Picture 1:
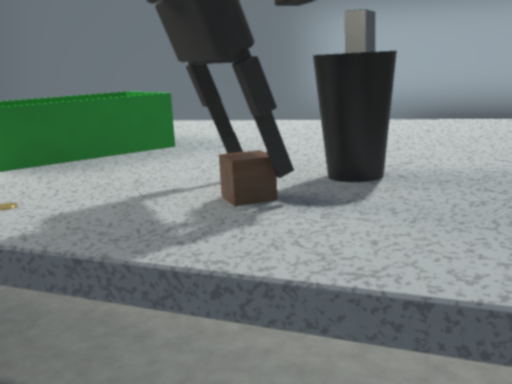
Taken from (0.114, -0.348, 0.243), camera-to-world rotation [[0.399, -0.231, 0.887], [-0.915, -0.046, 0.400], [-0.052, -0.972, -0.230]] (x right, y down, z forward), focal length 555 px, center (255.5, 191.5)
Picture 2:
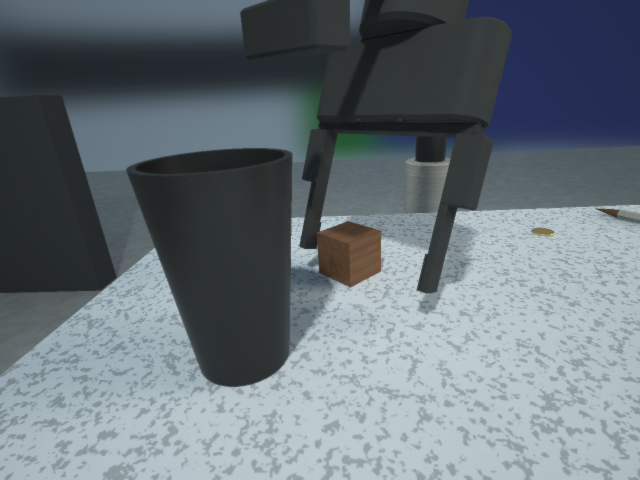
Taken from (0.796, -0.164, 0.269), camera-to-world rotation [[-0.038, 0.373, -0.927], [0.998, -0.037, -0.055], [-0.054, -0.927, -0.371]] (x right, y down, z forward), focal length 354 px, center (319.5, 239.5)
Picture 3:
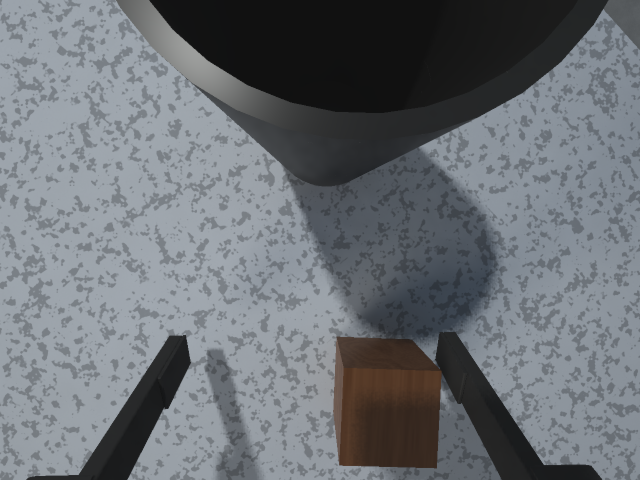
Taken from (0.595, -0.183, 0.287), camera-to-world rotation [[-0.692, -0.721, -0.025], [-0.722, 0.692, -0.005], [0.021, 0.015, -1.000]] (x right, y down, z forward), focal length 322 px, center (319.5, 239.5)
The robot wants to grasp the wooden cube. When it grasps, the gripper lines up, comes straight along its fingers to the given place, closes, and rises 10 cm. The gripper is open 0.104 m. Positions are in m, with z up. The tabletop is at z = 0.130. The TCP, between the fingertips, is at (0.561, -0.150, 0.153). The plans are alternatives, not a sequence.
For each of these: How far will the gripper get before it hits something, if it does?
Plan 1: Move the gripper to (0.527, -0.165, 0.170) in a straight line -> All the way
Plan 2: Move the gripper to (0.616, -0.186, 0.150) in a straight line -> All the way
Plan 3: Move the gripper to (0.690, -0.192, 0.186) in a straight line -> About 0.074 m
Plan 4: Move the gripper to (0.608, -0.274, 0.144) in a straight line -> About 0.083 m
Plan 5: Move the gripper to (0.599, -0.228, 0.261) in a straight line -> All the way
